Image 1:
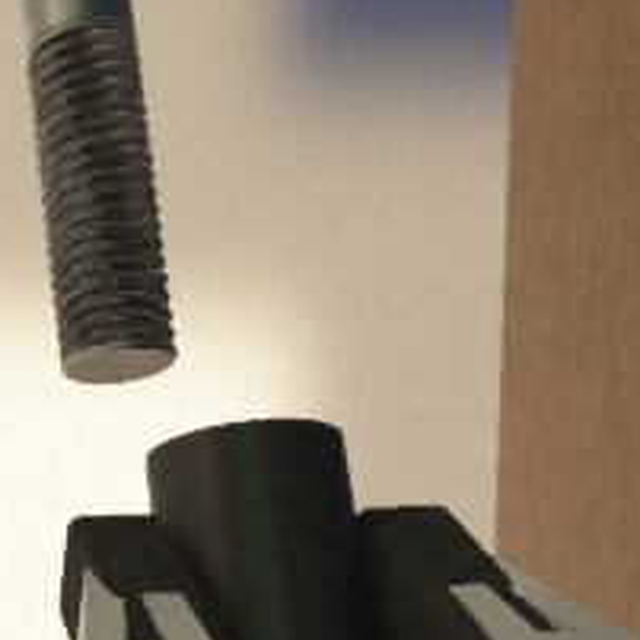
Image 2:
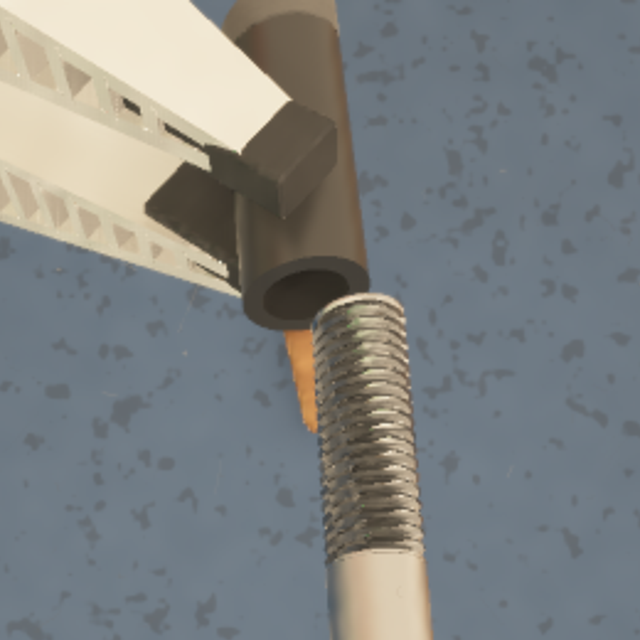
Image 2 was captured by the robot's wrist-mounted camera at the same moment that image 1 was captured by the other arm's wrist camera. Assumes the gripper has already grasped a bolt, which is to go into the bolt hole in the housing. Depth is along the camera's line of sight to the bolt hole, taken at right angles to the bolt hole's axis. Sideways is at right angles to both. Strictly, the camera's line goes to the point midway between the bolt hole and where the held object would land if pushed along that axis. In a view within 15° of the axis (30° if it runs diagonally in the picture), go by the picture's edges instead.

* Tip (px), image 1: (119, 367)
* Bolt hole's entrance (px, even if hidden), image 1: (241, 450)
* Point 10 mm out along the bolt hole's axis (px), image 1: (228, 351)
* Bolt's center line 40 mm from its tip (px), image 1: (77, 18)
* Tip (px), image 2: (357, 318)
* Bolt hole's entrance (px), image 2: (305, 295)
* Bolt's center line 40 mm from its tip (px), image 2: (377, 598)
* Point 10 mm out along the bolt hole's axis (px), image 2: (311, 355)
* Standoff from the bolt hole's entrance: 11.1 mm
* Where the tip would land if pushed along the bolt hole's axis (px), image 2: (348, 248)
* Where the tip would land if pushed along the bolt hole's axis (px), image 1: (130, 471)

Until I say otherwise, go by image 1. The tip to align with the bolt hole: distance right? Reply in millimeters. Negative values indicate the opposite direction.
10.5

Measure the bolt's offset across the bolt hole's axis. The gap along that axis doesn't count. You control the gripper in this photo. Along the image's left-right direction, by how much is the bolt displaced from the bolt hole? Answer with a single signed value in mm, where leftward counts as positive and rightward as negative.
+10.5 mm

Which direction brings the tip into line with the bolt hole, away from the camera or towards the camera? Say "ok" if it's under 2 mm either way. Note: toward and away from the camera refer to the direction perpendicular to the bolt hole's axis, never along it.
Towards

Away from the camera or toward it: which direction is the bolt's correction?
Toward the camera.

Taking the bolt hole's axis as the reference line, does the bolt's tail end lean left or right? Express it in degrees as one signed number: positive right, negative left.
-0.3

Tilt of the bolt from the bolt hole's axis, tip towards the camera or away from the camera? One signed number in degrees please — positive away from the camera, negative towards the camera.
2.4

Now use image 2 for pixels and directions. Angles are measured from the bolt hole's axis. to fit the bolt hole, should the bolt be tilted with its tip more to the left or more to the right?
left

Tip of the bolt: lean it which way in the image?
Left
